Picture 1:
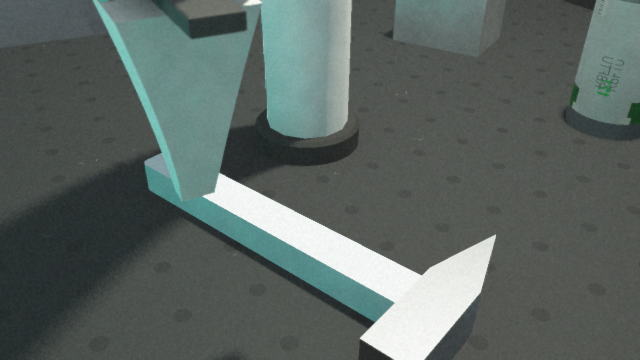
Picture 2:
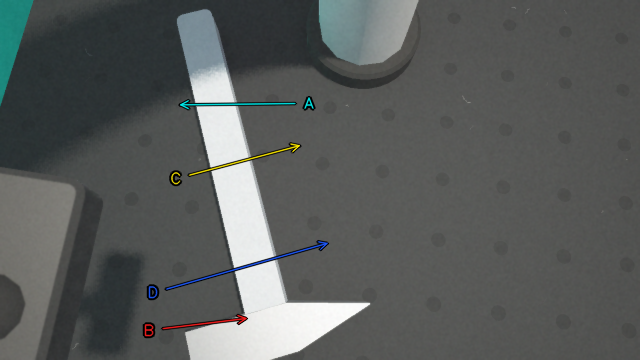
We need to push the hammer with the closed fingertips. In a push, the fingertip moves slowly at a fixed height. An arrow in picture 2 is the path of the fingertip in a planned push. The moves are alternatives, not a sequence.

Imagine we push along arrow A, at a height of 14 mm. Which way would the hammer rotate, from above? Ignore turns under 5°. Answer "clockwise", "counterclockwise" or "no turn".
counterclockwise

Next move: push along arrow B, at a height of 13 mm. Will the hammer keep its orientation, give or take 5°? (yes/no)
no
